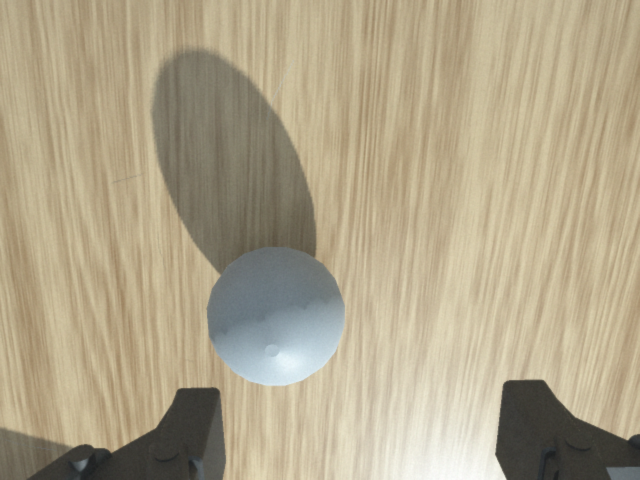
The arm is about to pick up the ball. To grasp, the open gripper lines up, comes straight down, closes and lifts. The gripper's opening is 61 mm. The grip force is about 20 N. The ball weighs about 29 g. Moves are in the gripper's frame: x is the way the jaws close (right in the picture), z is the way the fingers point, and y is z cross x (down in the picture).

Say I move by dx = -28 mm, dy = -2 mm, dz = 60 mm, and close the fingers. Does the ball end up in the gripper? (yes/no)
yes

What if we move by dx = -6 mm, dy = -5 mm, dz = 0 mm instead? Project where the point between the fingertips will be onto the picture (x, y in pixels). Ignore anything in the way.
(335, 405)

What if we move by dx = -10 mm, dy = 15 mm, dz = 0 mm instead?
(317, 478)

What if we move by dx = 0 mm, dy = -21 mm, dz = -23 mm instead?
(374, 408)

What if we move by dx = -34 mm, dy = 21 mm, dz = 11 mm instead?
(221, 467)

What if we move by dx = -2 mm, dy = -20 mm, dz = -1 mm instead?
(353, 345)

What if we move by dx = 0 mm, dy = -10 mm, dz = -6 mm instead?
(364, 400)

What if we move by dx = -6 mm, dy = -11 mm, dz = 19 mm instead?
(331, 336)
